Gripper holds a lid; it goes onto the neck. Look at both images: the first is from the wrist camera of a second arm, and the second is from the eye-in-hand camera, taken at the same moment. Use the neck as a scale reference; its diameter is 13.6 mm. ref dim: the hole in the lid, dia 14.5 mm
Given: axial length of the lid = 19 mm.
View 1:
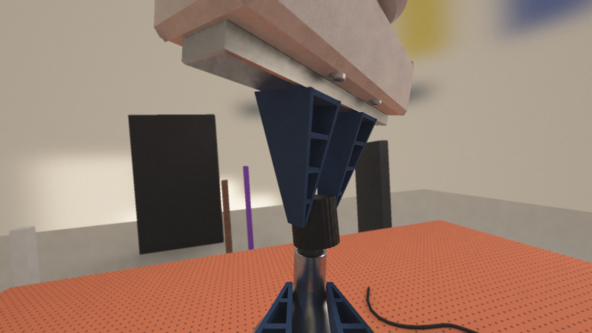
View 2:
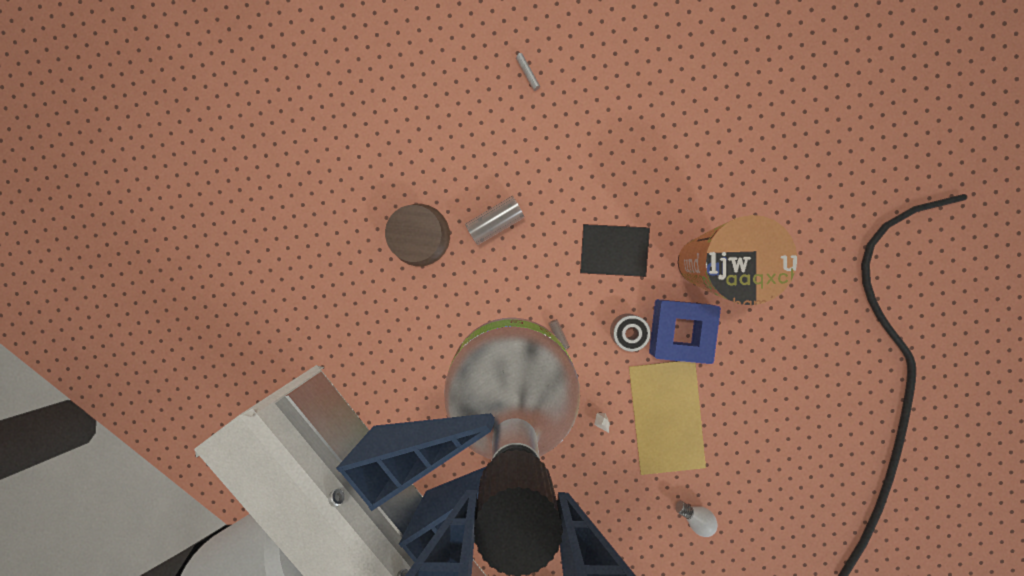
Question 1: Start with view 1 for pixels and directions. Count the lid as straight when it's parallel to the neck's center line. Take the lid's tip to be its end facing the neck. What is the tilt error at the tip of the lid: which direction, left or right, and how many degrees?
Right, 7°
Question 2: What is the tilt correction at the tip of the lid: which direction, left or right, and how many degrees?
Left, 7°
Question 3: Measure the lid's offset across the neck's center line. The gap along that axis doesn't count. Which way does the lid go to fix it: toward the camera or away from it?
Away from the camera, 1.5 mm.
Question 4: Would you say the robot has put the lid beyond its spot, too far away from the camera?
No
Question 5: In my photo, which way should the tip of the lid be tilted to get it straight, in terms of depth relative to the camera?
Away from the camera
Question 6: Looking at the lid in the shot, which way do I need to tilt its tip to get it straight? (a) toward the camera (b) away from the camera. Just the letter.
b
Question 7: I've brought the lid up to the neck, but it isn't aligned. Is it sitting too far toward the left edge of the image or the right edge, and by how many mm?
The right edge, 2.4 mm
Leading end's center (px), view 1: (316, 242)
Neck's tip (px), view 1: (310, 249)
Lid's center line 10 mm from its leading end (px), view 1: (314, 217)
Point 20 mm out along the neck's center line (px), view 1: (312, 202)
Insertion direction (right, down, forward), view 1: [-0.03, 1.00, 0.04]
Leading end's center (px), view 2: (515, 486)
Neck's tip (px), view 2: (515, 466)
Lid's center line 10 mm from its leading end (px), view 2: (517, 508)
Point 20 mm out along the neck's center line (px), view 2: (518, 522)
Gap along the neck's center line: 4.1 mm
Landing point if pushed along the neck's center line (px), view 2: (515, 476)
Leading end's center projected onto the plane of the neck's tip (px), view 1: (316, 251)
